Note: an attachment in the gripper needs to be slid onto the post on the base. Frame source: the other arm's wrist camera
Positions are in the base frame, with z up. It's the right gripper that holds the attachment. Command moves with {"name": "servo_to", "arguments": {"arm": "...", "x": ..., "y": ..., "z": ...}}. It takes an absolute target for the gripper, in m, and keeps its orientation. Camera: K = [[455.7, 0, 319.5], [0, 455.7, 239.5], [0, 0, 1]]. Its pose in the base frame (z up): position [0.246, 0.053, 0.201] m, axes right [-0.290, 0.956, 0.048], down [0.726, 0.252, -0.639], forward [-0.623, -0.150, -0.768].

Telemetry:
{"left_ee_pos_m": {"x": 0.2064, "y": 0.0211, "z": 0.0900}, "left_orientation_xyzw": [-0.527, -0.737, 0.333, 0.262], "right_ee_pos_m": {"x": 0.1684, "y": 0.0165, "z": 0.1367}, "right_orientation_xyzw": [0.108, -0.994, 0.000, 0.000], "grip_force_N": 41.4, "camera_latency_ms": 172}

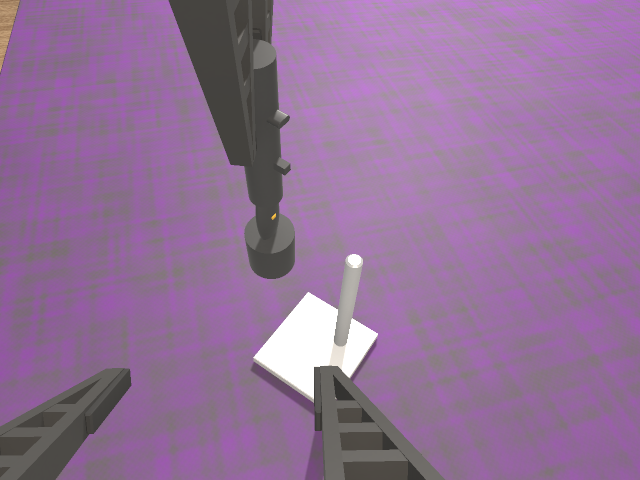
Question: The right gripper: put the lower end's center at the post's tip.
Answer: {"name": "servo_to", "arguments": {"arm": "right", "x": 0.1516, "y": 0.0420, "z": 0.1265}}
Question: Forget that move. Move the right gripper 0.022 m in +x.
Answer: {"name": "servo_to", "arguments": {"arm": "right", "x": 0.1904, "y": 0.0165, "z": 0.1367}}
